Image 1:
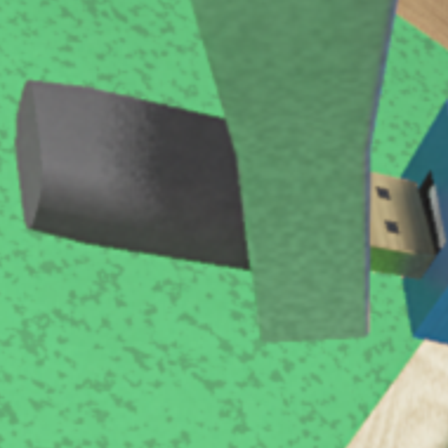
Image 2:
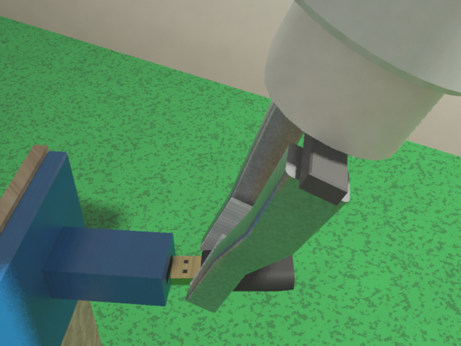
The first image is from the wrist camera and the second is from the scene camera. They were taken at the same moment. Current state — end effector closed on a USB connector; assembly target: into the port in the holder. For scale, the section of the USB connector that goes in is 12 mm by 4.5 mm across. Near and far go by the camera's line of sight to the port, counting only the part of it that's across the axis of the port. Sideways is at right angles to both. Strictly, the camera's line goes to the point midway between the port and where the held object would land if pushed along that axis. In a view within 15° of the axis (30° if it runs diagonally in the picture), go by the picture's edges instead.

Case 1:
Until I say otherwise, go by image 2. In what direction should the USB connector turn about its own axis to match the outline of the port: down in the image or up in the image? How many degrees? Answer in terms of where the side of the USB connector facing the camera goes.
down, 1 degree

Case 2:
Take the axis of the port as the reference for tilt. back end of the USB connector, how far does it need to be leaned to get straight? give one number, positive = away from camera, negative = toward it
-4°

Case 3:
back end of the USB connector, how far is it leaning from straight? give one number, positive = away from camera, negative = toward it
+4°

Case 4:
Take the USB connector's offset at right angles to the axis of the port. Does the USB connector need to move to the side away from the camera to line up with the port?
No

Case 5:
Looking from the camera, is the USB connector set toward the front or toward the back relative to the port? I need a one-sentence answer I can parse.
It is set toward the back.

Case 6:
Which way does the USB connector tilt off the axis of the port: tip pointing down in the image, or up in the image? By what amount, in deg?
down, 4 degrees
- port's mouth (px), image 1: [428, 219]
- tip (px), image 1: [419, 230]
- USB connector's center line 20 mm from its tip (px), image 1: [273, 202]
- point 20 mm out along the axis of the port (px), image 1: [281, 176]
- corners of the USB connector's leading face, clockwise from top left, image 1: [417, 180], [438, 256], [421, 281], [401, 206]
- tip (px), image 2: [171, 270]
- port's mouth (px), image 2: [169, 269]
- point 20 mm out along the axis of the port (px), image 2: [219, 272]
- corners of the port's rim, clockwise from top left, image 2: [171, 253], [172, 261], [166, 285], [165, 277]
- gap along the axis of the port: 0.7 mm
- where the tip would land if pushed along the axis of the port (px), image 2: [170, 270]
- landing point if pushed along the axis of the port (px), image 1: [424, 232]

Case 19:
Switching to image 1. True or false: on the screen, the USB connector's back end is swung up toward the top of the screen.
False

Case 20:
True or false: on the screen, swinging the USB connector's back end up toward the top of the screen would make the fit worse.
False
